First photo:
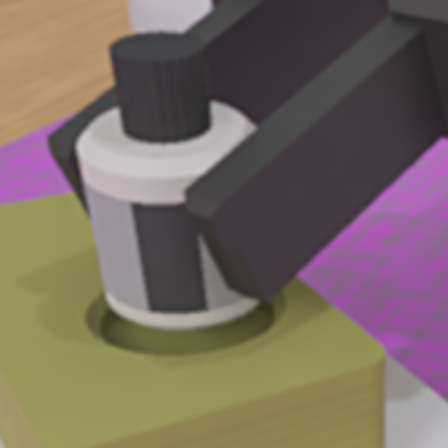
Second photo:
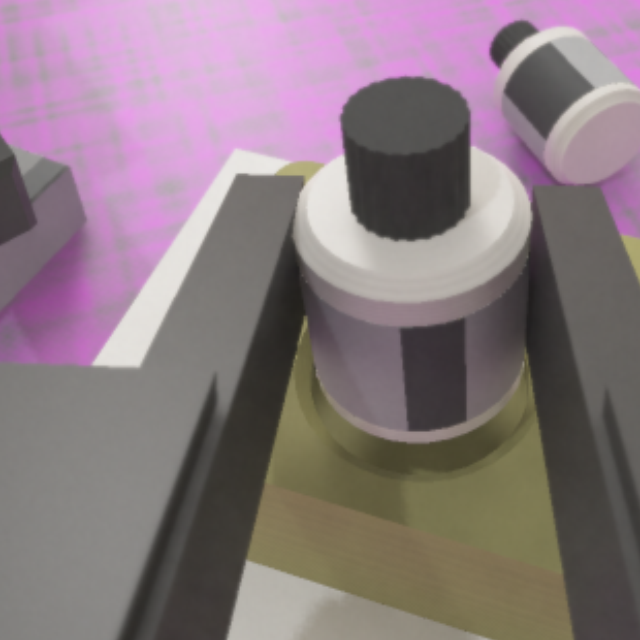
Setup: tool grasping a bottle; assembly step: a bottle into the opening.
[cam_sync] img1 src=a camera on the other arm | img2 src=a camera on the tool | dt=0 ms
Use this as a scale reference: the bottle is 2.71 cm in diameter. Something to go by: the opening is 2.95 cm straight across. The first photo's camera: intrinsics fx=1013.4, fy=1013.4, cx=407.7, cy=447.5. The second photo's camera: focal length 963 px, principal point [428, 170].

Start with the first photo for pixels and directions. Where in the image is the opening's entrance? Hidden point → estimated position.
[187, 307]

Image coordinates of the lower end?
[190, 293]

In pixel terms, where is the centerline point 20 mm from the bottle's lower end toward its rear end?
[175, 182]

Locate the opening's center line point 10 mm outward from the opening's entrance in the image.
[180, 252]

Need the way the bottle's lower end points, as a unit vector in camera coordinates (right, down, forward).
[-0.02, 0.77, 0.64]

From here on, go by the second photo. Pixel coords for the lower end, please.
[420, 362]

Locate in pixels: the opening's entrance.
[420, 365]

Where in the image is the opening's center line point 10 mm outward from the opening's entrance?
[422, 320]

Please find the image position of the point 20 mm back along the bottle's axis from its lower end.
[413, 255]

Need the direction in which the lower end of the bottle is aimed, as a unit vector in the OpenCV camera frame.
[0.03, 0.76, 0.65]

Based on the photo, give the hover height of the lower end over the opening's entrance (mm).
2.2

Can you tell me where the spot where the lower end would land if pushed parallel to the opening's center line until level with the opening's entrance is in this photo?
[420, 372]

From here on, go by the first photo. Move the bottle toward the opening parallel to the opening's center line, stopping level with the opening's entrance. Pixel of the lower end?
[192, 305]

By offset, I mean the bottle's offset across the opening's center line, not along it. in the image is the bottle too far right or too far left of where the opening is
too far right

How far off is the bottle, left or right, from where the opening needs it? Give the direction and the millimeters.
0.8 mm right

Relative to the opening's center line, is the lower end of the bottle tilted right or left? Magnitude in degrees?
1 degree right

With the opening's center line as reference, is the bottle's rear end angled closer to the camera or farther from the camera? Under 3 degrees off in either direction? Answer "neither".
closer

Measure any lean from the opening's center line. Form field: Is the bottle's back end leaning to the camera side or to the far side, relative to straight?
The back end leans 5° to the camera side.
